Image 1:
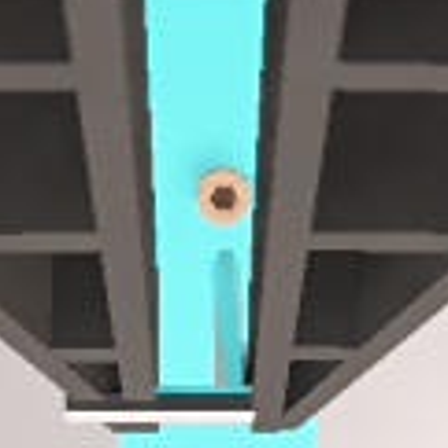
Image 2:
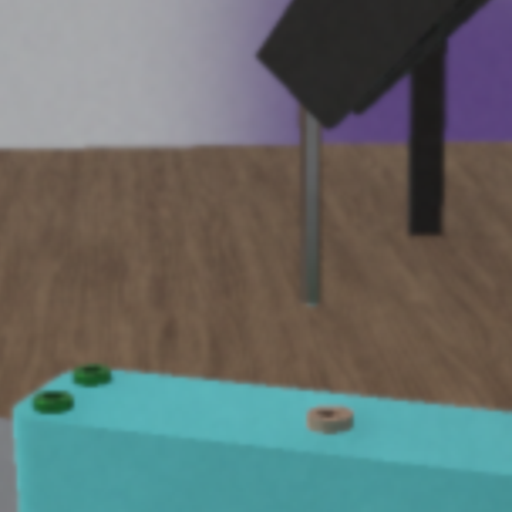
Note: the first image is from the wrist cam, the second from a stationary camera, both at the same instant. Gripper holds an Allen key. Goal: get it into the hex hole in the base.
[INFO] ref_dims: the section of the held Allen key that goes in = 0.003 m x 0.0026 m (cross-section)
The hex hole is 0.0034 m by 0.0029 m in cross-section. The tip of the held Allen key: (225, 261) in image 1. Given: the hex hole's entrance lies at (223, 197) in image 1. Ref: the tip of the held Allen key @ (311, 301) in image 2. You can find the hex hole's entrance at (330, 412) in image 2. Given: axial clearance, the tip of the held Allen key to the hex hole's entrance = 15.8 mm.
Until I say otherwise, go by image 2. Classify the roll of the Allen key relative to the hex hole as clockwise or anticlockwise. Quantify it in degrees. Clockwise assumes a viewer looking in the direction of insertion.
Can't tell exactly from this view: probably between 17° clockwise and 17° anticlockwise. I'd look again from closer, or from another side.
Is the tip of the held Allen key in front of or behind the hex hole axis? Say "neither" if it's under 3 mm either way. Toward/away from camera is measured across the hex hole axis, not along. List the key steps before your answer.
Image 2: tip at (311, 301), hex hole at (330, 412)
Image 1: tip at (225, 261), hex hole at (223, 197)
Let g be the gap along the axis, d the offset away from image 2's camera, and s the offset to the right in image 2
s ≈ -2.6 mm
In image 2 it looks 15.1 mm out along the axis: 0.94 g + 0.34 d = 15.1
In image 1 it looks 0.0 mm across the axis (right is positive): -0.95 d - 0.3 s = 0.0
Solving: g = 15.8 mm, d = 0.8 mm
Answer: neither
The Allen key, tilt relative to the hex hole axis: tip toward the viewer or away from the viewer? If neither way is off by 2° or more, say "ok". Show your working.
If it were straight, the Allen key would be seen about 74° from end-on
It's seen about 74° from end-on
Its back end leans 74 - 74 = 0°
Answer: ok
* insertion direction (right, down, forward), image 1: [-0.04, -0.48, 0.87]
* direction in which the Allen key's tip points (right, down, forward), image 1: [-0.05, -0.48, 0.87]
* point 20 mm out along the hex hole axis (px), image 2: (330, 273)
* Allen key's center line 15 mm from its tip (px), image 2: (310, 193)
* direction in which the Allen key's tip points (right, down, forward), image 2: [-0.02, 0.95, 0.32]
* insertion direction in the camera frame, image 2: [-0.02, 0.95, 0.32]
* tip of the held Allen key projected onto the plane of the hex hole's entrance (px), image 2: (311, 410)
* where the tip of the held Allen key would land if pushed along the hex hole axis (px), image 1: (224, 220)
